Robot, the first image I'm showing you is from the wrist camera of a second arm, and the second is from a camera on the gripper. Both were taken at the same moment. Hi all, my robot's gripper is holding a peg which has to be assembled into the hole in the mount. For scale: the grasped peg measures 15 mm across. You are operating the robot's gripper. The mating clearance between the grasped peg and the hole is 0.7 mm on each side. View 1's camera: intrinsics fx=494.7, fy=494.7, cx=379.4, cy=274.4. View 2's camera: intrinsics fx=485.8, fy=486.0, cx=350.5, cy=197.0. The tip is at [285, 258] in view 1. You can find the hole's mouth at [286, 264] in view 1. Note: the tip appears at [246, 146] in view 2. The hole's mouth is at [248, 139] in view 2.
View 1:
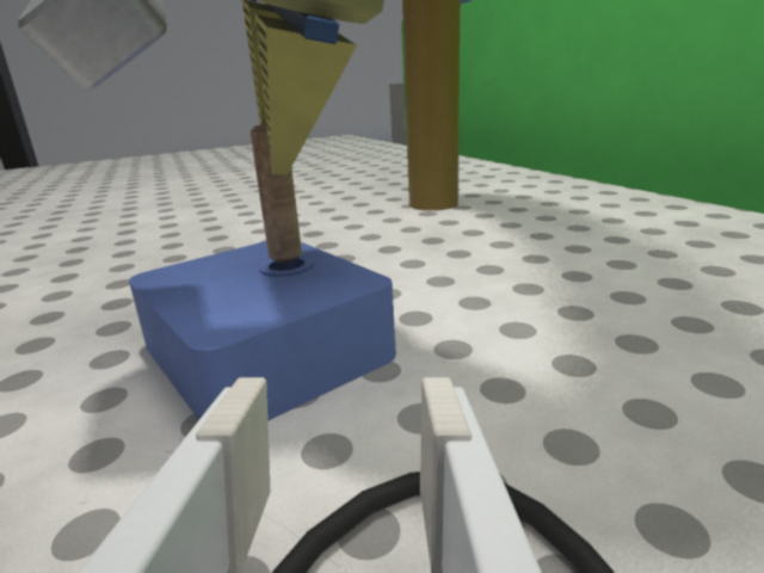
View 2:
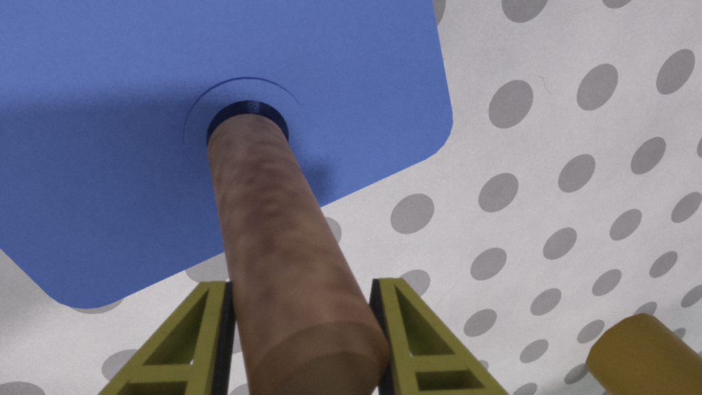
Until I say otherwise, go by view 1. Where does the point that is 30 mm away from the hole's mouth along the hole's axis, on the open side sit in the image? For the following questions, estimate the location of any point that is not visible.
[277, 198]

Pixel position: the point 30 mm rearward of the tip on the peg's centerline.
[276, 191]

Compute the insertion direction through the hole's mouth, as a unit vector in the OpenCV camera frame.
[0.06, 0.93, 0.37]

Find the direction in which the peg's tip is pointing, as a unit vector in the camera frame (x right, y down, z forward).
[0.06, 0.93, 0.37]

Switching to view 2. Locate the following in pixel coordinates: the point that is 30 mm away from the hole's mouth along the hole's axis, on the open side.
[279, 221]

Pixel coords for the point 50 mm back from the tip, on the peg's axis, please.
[309, 337]

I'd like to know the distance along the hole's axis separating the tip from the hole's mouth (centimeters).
0.32 cm

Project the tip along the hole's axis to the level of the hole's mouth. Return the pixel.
[244, 139]

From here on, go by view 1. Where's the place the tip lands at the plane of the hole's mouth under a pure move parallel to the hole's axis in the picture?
[286, 264]

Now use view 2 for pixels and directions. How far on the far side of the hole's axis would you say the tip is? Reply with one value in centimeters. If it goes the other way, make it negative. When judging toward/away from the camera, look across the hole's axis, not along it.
-0.03

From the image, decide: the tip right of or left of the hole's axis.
left

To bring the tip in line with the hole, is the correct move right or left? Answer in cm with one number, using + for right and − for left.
0.09

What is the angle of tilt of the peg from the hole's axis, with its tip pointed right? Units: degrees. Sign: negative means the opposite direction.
1
